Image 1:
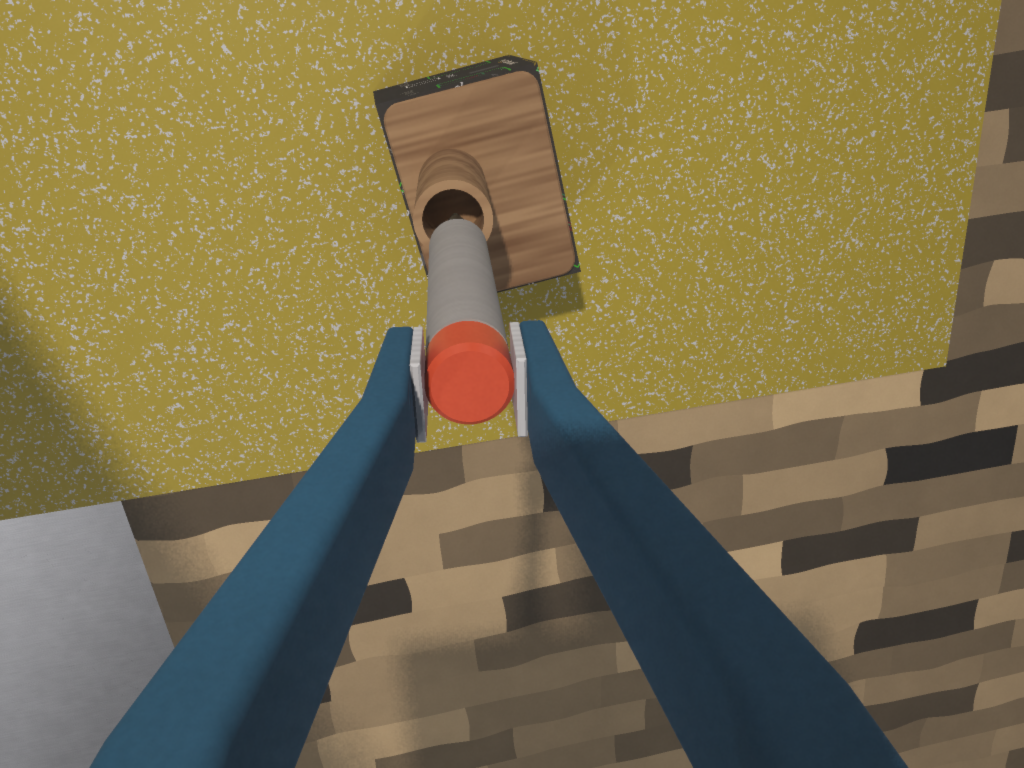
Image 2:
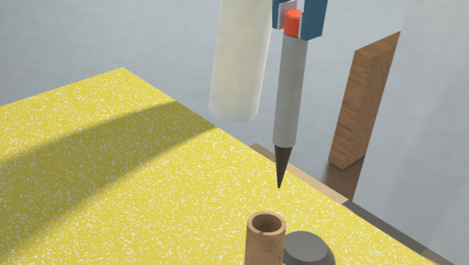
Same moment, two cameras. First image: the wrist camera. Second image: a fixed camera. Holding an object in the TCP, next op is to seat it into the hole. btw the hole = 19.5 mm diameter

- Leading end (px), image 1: (455, 215)
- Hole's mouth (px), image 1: (453, 220)
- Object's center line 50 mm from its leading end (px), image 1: (459, 266)
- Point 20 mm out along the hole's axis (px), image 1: (453, 237)
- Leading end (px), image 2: (278, 187)
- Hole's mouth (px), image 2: (266, 223)
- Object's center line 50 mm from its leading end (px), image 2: (286, 117)
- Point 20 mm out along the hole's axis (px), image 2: (268, 197)
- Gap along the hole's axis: 24 mm
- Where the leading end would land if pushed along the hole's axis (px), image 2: (275, 219)
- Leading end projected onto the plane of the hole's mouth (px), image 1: (454, 196)
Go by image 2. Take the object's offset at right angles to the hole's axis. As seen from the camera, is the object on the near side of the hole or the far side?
far
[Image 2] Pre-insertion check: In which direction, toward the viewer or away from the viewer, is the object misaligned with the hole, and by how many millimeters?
Away from the viewer, 5 mm
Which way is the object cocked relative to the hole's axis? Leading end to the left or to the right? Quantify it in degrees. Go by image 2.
Left, 0.8 degrees
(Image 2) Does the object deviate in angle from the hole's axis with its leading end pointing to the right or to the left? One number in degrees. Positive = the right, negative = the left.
-0.8
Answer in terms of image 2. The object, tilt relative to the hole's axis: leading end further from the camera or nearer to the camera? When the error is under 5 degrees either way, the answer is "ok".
ok
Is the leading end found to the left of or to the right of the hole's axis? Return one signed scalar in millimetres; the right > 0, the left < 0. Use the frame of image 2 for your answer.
6
